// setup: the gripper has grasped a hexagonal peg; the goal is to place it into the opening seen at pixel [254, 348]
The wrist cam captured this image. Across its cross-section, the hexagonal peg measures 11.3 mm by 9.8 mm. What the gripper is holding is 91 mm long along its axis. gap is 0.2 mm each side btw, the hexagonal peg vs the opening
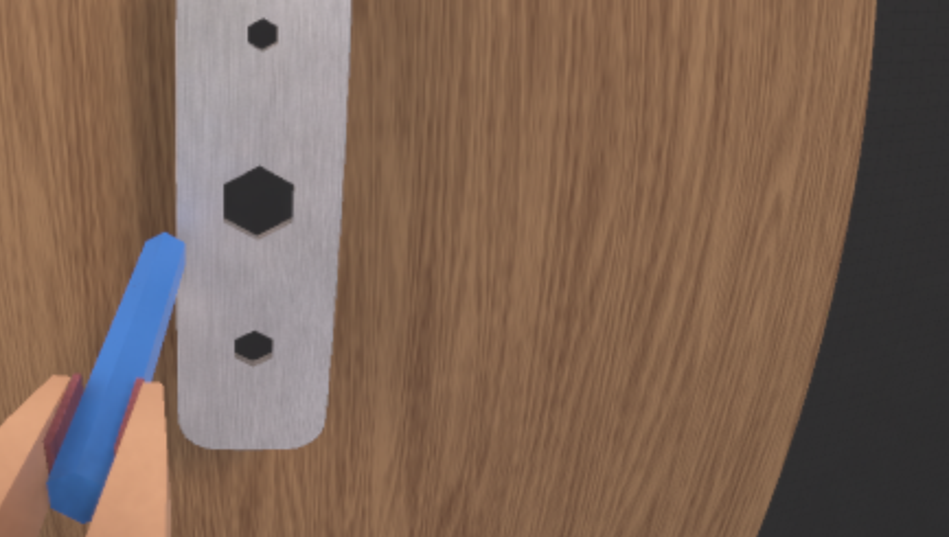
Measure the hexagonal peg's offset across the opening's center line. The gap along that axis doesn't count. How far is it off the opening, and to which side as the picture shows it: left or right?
23.3 mm to the left

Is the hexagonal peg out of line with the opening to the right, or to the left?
left

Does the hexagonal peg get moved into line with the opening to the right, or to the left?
right

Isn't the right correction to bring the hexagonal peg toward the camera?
No

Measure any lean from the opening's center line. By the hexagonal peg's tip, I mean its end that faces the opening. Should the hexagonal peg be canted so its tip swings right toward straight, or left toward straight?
Left
